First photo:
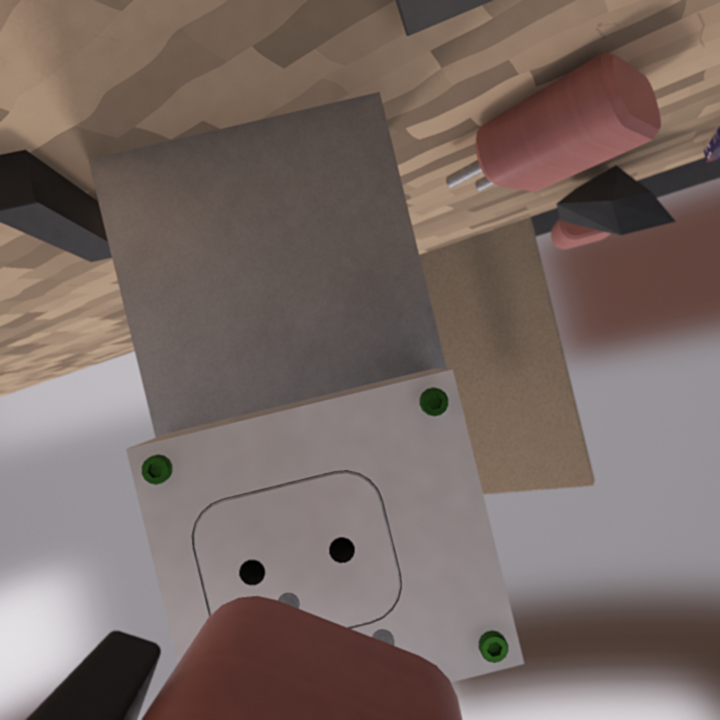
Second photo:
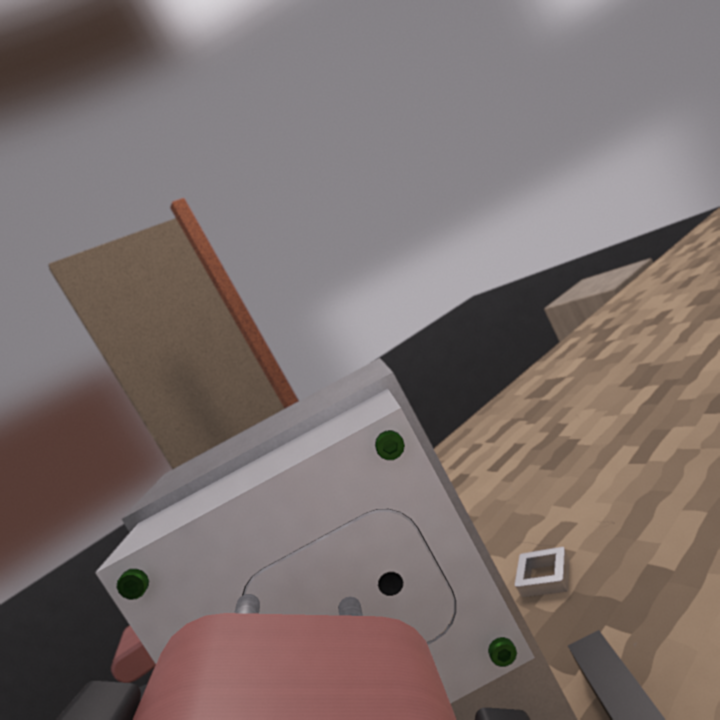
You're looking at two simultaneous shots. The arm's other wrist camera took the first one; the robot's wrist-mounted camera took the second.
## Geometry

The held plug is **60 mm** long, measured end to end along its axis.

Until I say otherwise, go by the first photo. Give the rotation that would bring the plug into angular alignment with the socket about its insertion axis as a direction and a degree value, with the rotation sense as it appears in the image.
anticlockwise 34 deg
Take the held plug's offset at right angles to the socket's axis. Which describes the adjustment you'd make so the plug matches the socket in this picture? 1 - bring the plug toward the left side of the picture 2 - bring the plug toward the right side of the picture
1
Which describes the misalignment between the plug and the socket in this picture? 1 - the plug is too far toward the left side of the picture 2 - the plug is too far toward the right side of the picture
2
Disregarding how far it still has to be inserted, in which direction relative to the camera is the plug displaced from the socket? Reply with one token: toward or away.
away
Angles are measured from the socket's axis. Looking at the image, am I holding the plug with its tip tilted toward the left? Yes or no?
No
